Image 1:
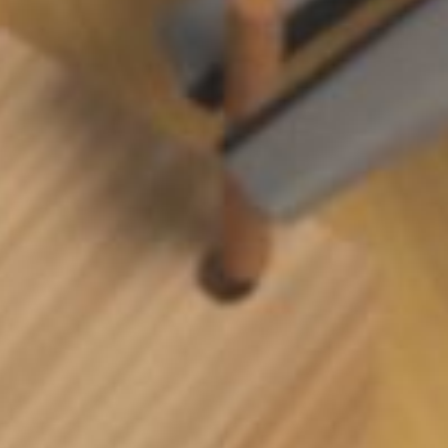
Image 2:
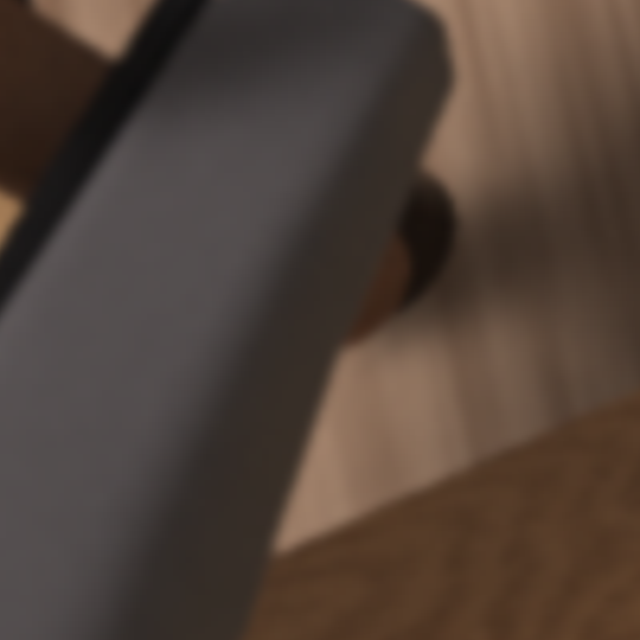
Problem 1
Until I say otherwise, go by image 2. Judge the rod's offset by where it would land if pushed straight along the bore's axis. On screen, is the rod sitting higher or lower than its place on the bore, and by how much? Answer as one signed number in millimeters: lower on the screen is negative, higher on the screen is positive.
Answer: -1.7 mm
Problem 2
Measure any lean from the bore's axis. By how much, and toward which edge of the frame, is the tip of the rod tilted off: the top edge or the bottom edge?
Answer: 2° toward the top edge
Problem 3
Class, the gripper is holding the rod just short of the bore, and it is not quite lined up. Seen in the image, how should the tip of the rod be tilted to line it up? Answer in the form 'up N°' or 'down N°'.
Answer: down 2°
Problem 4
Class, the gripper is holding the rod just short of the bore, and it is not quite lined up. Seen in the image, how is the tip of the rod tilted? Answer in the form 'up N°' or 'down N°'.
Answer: up 2°
